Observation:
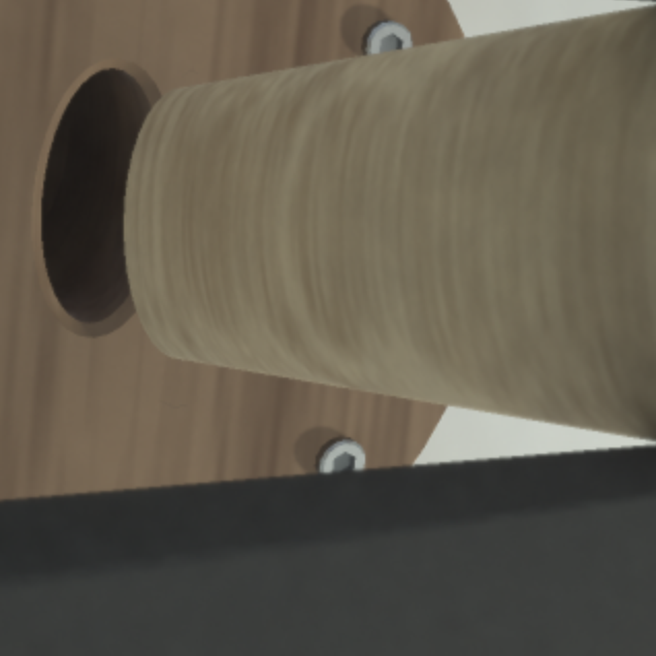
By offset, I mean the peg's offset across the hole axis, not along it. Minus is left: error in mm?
2 mm

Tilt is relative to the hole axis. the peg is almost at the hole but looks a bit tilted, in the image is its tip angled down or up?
its tip is angled down.

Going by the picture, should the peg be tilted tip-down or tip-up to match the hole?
tip-up

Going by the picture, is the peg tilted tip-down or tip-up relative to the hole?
tip-down

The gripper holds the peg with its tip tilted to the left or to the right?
The tip is tilted to the left.
